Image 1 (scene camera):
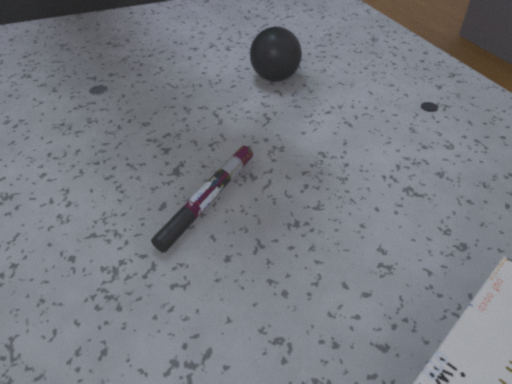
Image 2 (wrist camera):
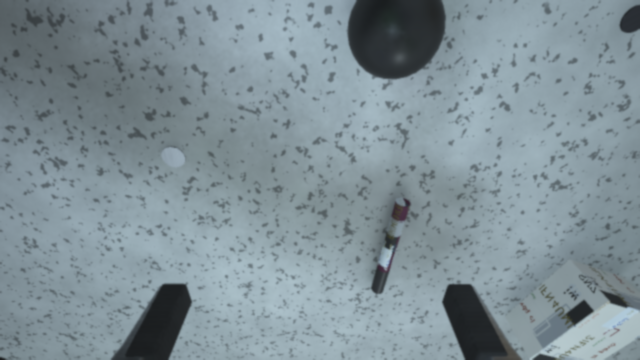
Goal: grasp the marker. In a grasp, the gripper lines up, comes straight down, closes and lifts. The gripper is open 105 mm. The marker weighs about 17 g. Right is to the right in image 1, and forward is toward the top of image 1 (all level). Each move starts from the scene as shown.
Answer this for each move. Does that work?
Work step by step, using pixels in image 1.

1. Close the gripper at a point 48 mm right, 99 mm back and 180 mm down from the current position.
Open fingertips: [203, 130] and [293, 154]
Their height above the table: 9 mm
Way in: clear.
Between the pads: nothing. They close 8 mm to the side of it.
Answer: No

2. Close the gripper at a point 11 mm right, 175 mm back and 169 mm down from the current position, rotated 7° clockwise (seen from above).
Open fingertips: [159, 164] and [253, 204]
Their height above the table: 20 mm
Way in: clear.
Between the pads: nothing. They close 4 mm short of it.
Answer: No
